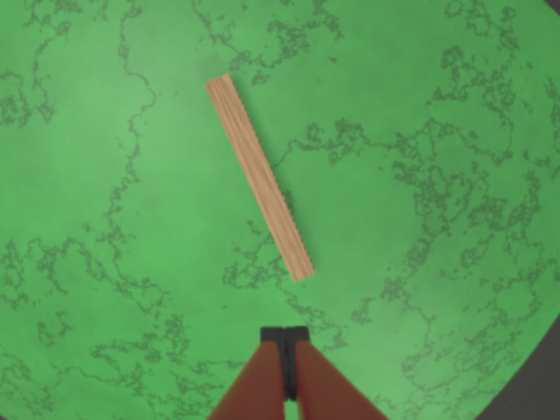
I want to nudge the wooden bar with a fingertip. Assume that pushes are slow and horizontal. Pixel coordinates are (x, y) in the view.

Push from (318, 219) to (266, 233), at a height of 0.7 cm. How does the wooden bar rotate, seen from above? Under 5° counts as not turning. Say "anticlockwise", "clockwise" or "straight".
clockwise
